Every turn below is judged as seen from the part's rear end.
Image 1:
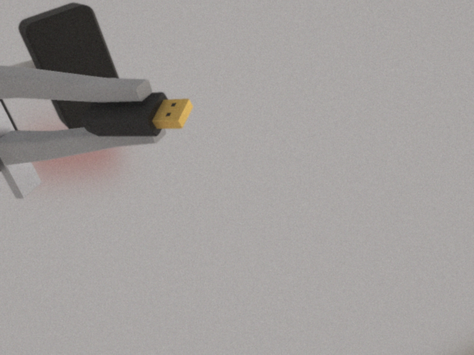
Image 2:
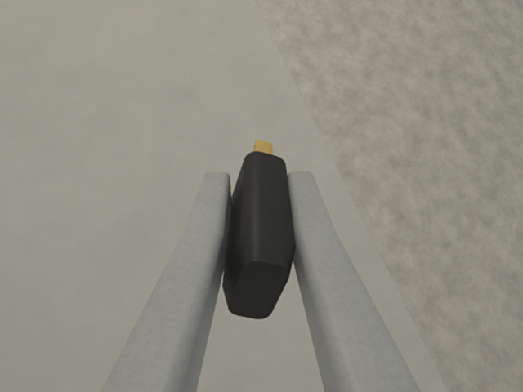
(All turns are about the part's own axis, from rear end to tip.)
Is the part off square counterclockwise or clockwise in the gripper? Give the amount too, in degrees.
Clockwise, 18°
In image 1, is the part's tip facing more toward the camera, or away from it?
Toward
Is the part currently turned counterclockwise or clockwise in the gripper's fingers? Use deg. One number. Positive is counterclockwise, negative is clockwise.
-18
